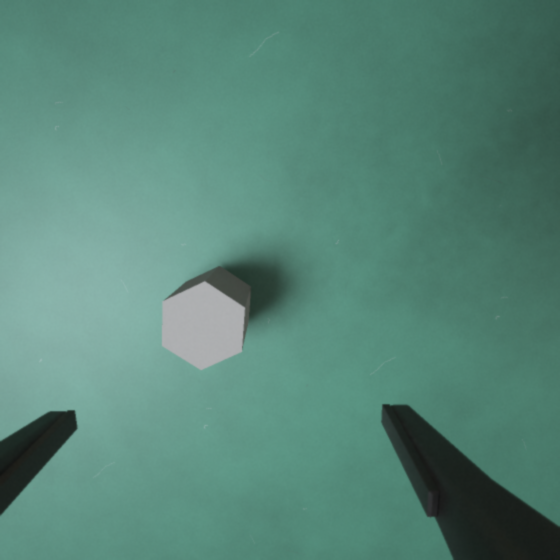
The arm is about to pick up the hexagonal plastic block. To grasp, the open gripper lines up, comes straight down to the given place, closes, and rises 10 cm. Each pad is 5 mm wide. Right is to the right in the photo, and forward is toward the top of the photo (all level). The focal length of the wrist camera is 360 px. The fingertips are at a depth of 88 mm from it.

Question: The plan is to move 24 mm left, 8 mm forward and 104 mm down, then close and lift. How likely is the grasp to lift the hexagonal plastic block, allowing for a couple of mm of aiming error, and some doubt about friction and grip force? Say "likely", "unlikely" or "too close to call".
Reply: too close to call
